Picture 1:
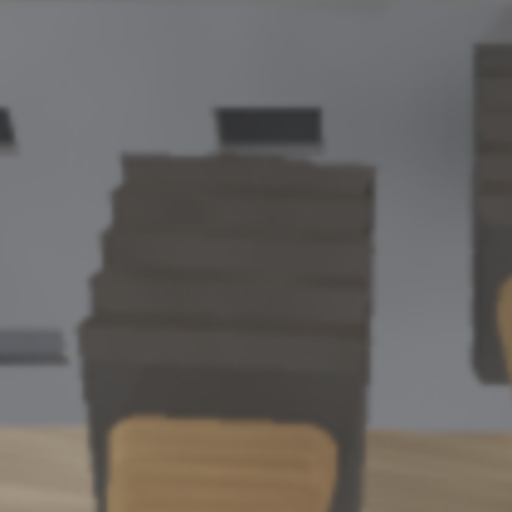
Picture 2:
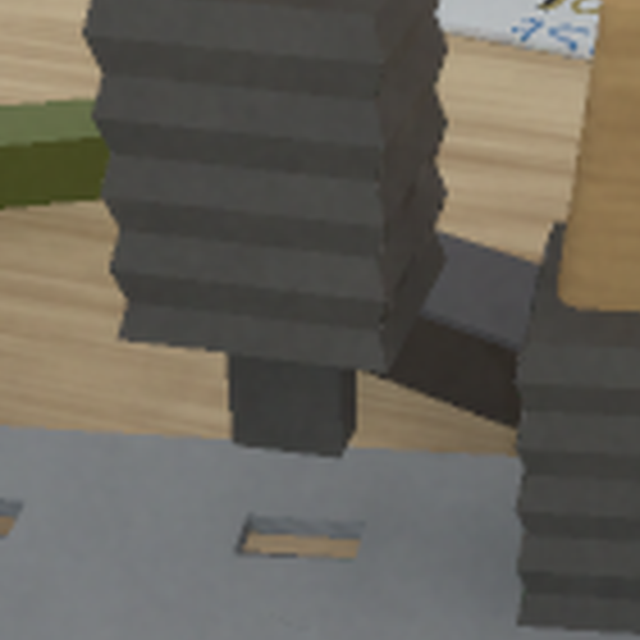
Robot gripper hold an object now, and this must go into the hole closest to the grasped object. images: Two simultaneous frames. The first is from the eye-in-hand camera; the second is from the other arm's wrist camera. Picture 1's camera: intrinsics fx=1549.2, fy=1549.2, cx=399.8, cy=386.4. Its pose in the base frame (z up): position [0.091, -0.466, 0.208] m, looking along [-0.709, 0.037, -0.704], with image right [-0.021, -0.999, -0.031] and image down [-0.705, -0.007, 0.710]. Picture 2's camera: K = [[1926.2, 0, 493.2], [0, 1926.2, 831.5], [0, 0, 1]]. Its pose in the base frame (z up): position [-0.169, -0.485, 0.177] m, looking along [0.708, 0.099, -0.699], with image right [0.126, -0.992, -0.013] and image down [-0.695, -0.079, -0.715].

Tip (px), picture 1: (259, 176)
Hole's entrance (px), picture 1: (269, 132)
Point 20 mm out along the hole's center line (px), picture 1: (251, 244)
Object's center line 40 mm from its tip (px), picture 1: (227, 427)
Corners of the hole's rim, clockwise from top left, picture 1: (212, 107), (320, 107), (324, 156), (218, 155)
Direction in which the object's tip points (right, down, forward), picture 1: [0.00, -0.66, 0.75]
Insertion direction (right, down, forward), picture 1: [0.03, -0.71, 0.70]
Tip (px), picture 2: (295, 438)
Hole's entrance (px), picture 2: (300, 538)
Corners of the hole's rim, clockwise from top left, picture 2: (247, 514), (366, 522), (354, 562), (232, 554)
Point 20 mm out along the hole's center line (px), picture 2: (282, 361)
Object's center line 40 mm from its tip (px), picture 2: (274, 13)
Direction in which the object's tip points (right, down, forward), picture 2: [-0.02, 0.76, 0.65]
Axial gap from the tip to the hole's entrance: 11 mm
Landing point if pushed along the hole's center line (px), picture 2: (304, 528)
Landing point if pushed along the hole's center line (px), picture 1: (268, 119)

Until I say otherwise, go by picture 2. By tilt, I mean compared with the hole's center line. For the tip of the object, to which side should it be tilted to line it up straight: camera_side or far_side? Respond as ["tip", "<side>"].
["tip", "far_side"]

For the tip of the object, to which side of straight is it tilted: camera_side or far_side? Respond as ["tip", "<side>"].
["tip", "camera_side"]

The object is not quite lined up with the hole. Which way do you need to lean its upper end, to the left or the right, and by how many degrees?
To the left, 3°

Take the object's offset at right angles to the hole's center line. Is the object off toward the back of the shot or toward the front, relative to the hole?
Toward the back

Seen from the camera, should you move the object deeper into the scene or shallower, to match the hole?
Shallower

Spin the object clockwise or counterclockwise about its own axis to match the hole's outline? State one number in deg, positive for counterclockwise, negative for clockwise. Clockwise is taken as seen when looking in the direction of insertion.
4

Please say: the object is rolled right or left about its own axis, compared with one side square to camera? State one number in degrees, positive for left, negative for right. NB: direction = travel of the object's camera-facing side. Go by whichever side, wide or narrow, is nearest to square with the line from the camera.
18
